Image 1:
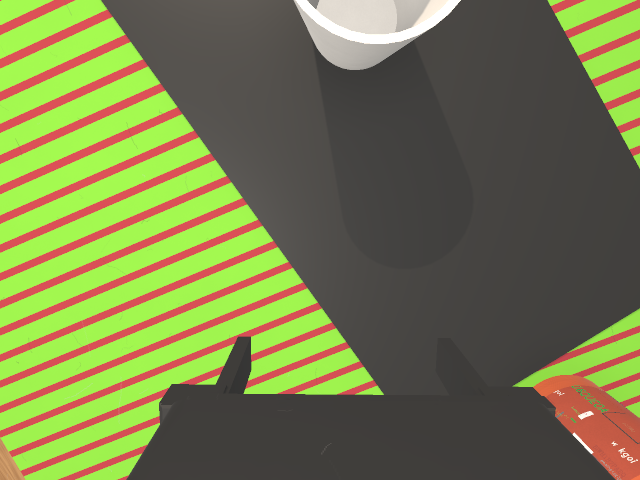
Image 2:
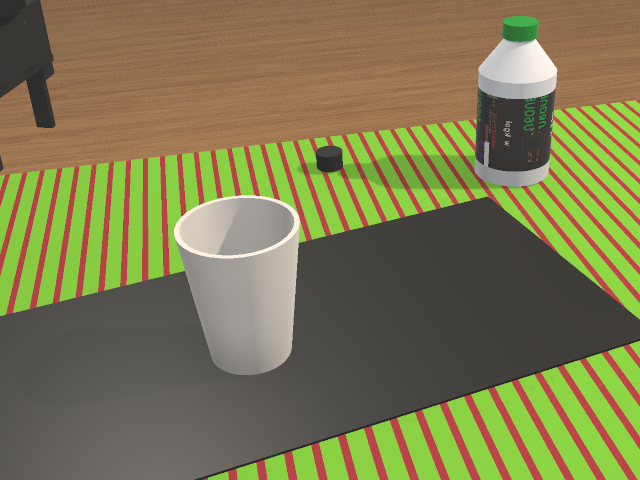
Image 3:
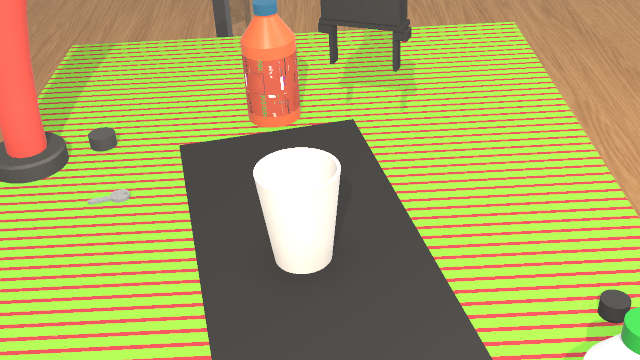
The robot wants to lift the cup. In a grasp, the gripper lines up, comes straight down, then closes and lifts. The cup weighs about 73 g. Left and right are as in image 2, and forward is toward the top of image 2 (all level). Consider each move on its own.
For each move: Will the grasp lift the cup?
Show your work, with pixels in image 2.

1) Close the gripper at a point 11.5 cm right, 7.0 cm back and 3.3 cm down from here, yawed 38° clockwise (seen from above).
Open fingertips: (140, 254) and (229, 217)
Their height above the table: 10.6 cm
Way in: clear.
Between the pads: nothing. They close 0.7 cm short of it.
Answer: No.

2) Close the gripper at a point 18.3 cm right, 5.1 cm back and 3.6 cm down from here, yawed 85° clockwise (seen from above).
Open fingertips: (247, 217) and (347, 220)
Their height above the table: 10.4 cm
Way in: clear.
Between the pads: nothing. They close 0.4 cm short of it.
Answer: No.

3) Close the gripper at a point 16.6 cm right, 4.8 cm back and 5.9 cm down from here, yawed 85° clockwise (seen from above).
Open fingertips: (224, 247) and (321, 251)
Their height above the table: 8.0 cm
Way in: clear.
The fingers overlap it by 2.0 cm from their tips.
Width at the pads: 0.5 cm
Once gripped, the pads press on it head-on.
Weight: about 73 g
Center of mass: (244, 292), 3.7 cm horizontally from the middle of where it's gripped
The pads can hold that.
Answer: Yes.
